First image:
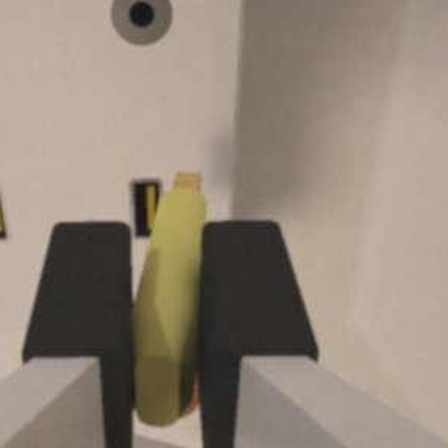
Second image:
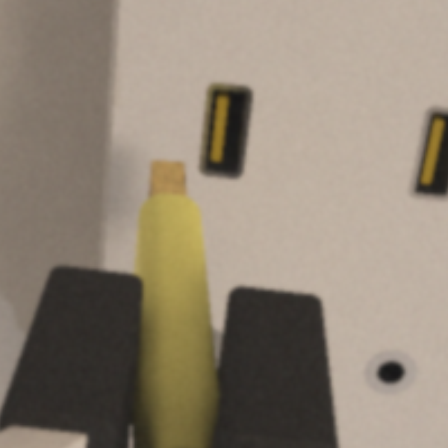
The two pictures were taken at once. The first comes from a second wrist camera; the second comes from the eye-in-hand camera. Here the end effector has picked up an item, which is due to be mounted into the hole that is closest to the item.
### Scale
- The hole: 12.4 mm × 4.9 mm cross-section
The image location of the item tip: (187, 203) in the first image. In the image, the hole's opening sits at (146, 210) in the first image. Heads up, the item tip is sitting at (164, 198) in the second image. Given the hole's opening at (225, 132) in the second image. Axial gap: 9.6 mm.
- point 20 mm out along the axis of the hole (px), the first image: (145, 270)
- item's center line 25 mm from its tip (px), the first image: (176, 272)
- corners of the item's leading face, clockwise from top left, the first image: (175, 171), (201, 172), (199, 234), (174, 233)
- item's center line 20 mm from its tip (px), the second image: (167, 283)
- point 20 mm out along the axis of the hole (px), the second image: (222, 186)
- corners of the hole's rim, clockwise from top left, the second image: (212, 87), (248, 91), (237, 174), (203, 170)
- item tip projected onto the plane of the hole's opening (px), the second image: (169, 172)
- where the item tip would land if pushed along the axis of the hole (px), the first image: (185, 177)
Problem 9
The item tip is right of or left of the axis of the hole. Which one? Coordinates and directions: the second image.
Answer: left
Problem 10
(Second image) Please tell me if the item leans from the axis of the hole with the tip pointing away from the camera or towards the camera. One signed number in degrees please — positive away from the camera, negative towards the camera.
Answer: -6
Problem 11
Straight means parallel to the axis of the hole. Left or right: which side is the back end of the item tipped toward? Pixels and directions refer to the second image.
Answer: Right
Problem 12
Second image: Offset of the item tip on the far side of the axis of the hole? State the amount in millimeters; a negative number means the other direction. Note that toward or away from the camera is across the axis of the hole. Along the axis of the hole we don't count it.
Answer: 7.2
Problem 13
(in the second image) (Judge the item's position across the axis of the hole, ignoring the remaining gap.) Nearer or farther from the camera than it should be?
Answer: farther
